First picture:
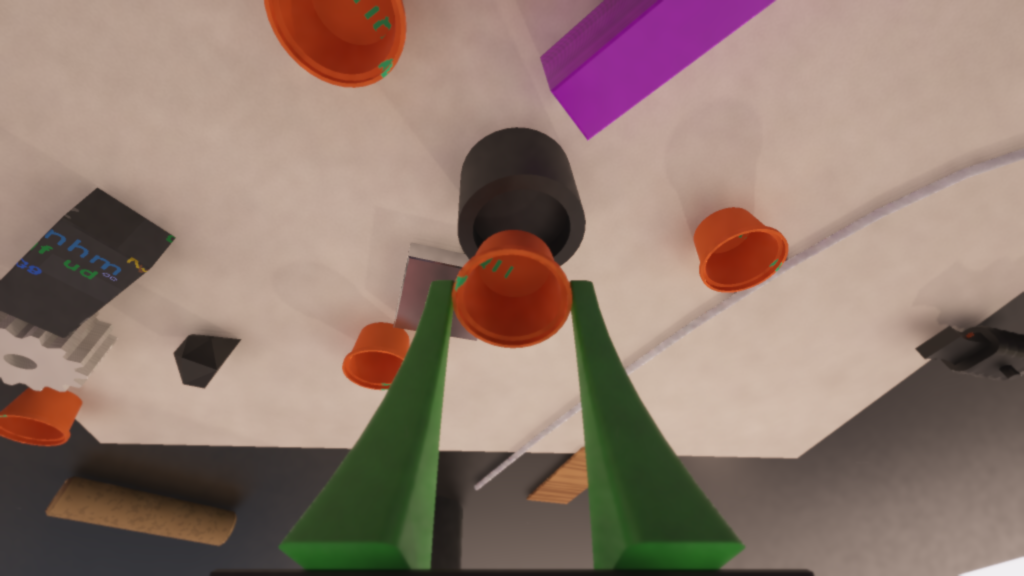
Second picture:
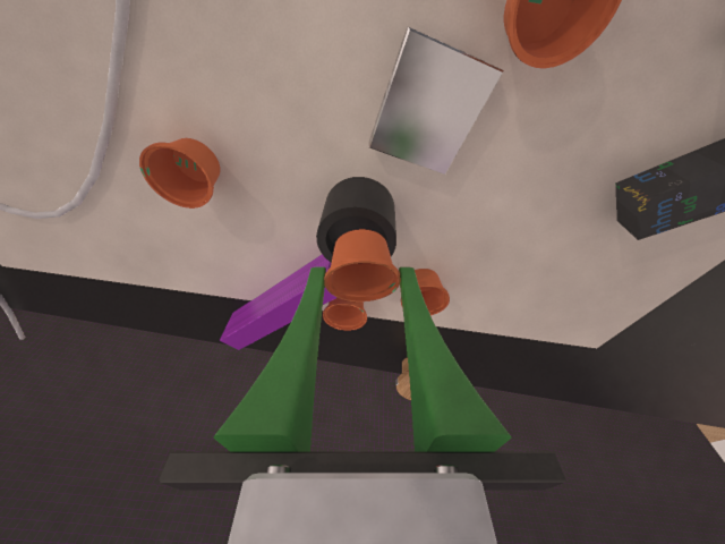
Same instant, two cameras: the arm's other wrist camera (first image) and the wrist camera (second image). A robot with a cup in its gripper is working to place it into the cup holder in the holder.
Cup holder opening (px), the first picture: x=521, y=231
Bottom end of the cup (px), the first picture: x=514, y=265
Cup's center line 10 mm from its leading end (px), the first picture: x=512, y=283
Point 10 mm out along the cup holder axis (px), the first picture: x=524, y=253
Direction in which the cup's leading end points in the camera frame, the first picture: [0.04, -0.54, 0.84]
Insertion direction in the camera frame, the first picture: [-0.05, -0.70, 0.72]
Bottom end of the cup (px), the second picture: x=361, y=247
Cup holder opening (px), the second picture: x=356, y=242
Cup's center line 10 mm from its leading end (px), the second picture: x=361, y=265
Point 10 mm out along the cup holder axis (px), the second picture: x=354, y=256
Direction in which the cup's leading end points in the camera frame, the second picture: [-0.04, -0.82, 0.56]
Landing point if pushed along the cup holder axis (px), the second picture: x=362, y=234
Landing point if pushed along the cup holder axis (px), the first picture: x=512, y=244
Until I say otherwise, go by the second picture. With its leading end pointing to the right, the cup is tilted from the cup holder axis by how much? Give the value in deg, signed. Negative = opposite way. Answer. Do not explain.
-6
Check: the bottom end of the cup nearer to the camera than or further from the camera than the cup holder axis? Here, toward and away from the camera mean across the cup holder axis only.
Nearer
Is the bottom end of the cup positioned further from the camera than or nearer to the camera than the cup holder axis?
Nearer
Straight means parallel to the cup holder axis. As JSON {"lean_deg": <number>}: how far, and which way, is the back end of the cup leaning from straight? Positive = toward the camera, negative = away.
{"lean_deg": -11}
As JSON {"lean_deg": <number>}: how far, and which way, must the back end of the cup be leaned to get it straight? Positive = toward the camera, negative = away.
{"lean_deg": 11}
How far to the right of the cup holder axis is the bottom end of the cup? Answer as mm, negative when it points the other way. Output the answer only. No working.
2
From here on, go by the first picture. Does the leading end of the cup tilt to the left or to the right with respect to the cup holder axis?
Right
